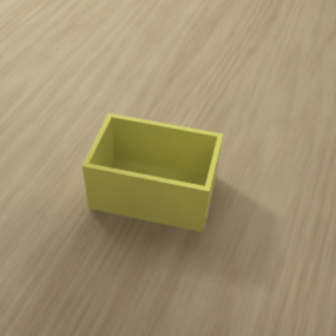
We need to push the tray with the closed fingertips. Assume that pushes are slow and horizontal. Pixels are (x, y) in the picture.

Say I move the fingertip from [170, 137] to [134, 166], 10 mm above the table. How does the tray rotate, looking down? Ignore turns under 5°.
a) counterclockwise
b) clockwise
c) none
a
